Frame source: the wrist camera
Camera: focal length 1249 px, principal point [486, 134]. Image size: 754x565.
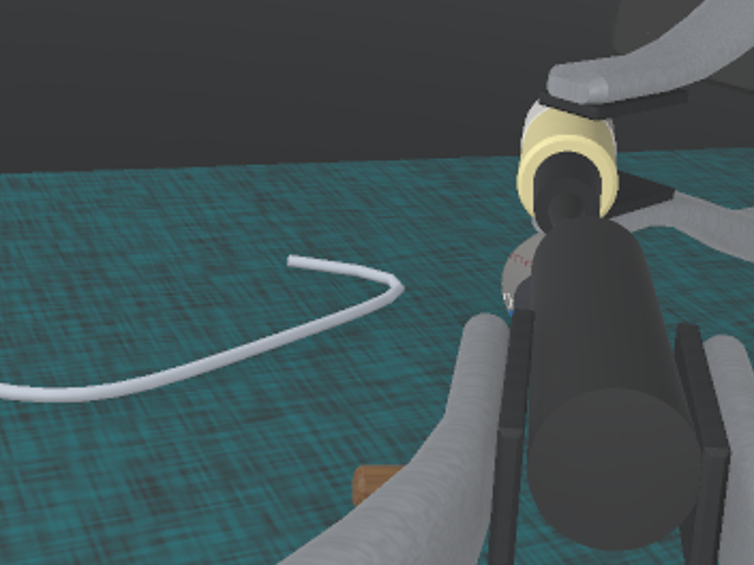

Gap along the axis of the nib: 15.6 mm
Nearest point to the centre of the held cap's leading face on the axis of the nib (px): [565, 281]
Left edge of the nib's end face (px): [554, 229]
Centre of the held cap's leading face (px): [589, 270]

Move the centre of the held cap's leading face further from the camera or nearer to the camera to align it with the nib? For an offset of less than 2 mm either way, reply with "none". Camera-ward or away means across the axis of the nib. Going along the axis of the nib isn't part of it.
none

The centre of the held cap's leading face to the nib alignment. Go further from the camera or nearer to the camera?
Further
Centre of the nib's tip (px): [566, 229]

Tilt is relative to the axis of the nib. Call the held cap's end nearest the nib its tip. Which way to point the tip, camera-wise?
Toward the camera.

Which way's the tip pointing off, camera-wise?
Away from the camera.

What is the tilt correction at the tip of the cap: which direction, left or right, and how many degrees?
Right, 2°

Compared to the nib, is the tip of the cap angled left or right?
Left.
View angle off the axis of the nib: 19 degrees
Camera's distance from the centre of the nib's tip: 13.7 cm
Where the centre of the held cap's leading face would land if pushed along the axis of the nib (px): [587, 219]
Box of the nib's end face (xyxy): [554, 218, 577, 240]
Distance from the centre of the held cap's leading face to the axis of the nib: 2.6 mm
